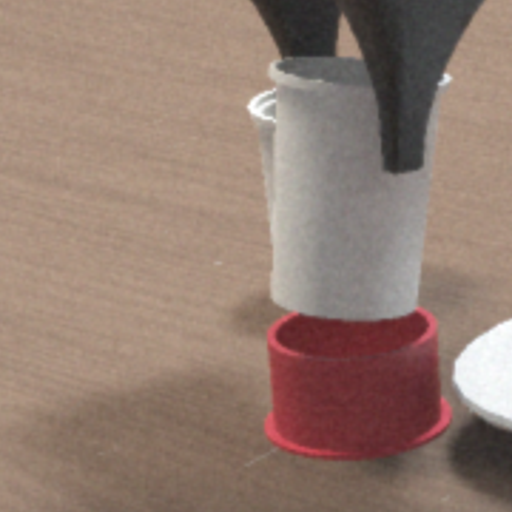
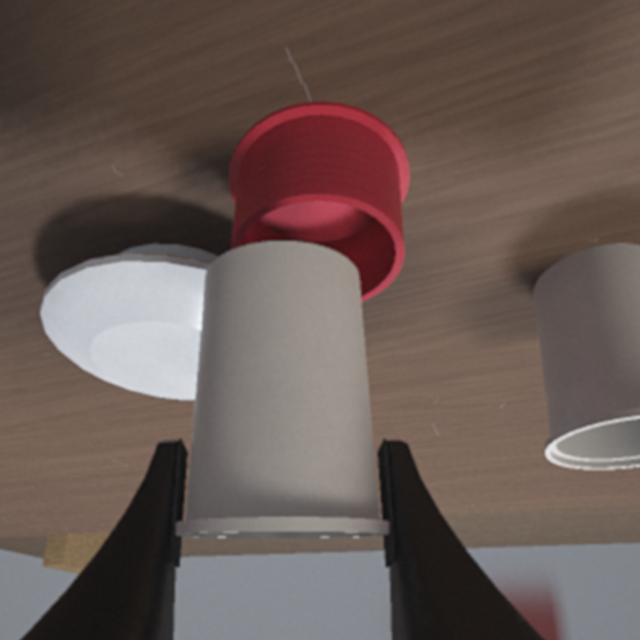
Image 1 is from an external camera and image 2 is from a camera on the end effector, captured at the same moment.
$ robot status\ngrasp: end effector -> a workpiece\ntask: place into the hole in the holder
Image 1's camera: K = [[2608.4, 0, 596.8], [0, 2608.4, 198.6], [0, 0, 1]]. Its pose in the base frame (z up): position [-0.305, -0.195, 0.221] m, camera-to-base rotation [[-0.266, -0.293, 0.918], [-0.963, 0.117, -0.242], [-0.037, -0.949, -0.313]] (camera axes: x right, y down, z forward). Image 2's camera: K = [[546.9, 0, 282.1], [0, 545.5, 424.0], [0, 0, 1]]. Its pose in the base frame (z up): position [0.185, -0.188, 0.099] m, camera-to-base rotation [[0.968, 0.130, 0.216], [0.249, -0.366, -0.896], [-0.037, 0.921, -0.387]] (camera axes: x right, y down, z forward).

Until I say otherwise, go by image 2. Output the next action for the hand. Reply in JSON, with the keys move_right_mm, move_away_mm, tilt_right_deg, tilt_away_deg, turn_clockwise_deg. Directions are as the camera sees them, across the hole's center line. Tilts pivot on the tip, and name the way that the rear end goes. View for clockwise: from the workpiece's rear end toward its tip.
{"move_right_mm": 7.0, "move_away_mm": 4.4, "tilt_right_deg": -2, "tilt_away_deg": -10, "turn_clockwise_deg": 0}
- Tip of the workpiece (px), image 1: [344, 301]
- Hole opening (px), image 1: [352, 329]
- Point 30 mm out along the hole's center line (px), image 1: [342, 196]
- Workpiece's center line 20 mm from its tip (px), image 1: [350, 208]
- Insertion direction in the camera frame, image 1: [0.04, 0.95, 0.31]
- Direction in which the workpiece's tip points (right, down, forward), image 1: [-0.09, 0.98, 0.20]
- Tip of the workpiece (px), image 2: [281, 283]
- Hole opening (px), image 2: [316, 260]
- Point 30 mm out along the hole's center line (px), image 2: [314, 387]
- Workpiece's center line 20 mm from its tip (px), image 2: [282, 380]
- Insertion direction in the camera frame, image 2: [0.04, -0.92, 0.39]
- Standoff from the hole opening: 9.5 mm
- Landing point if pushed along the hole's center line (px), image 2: [283, 245]
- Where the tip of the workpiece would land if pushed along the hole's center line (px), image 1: [347, 343]
